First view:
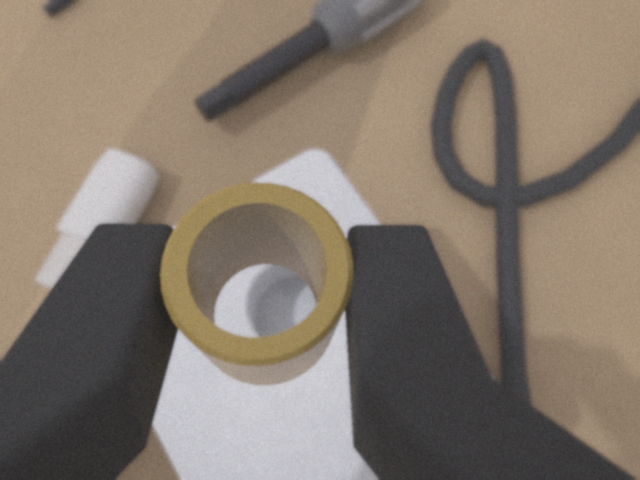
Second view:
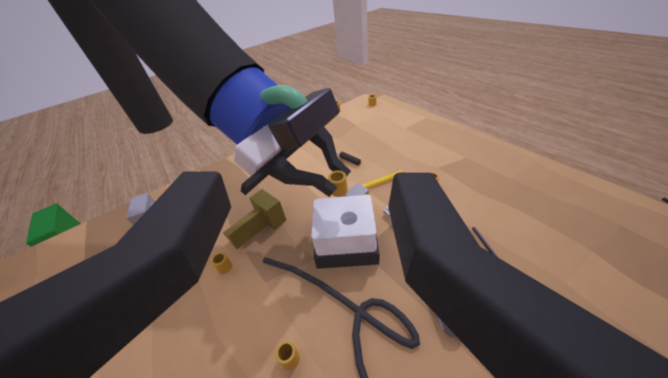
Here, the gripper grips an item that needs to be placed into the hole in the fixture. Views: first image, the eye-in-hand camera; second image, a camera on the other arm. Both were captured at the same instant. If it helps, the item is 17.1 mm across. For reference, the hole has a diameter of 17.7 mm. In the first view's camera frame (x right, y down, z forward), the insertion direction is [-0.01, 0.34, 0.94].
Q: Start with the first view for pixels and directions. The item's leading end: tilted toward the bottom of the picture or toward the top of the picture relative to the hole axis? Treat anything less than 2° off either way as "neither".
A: neither
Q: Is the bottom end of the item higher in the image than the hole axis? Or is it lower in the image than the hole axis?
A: Lower
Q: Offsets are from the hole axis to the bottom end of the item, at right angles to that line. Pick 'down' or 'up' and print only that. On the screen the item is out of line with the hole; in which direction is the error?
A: down
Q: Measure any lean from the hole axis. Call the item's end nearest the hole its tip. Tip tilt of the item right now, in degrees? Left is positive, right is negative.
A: +2°
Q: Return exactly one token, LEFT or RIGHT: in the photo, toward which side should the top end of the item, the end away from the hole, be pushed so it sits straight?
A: LEFT
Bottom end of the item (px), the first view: (266, 313)
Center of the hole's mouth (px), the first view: (295, 303)
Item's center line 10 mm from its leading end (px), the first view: (262, 292)
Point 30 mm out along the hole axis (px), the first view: (288, 252)
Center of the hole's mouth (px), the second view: (348, 218)
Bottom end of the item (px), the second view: (339, 190)
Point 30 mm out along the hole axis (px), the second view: (346, 198)
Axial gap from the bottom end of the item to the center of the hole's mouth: 34.1 mm
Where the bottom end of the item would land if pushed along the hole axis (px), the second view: (342, 213)
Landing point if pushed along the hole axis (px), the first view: (281, 353)
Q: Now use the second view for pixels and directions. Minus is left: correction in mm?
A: 6.0 mm
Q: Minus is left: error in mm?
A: -6.0 mm
